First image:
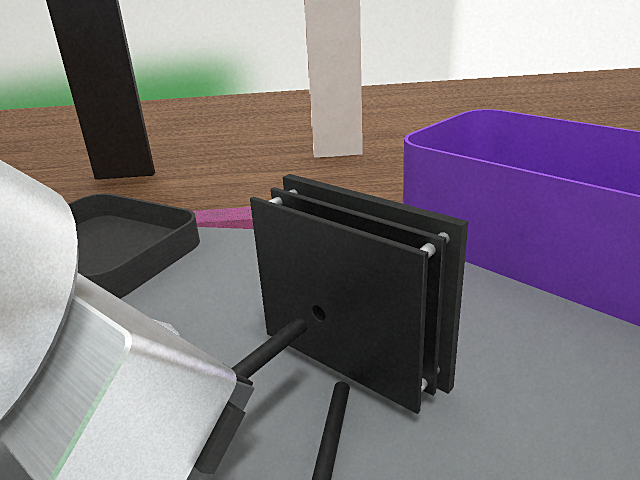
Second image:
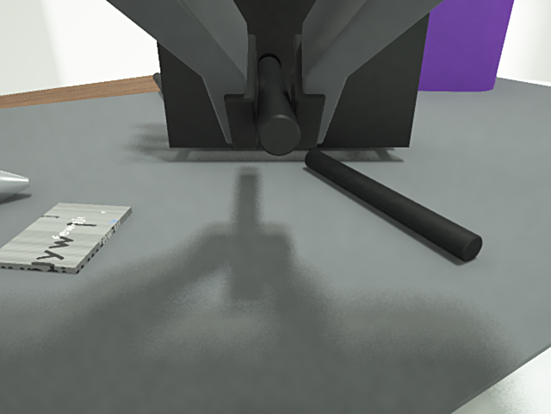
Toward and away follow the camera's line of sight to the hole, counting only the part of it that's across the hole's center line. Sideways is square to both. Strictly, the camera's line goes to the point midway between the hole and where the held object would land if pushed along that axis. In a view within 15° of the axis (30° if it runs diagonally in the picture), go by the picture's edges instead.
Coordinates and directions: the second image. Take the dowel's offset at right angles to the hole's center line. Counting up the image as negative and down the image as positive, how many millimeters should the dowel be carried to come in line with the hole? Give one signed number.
+1.0 mm
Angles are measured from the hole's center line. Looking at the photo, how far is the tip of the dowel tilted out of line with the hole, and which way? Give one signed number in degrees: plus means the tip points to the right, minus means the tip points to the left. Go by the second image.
-2°
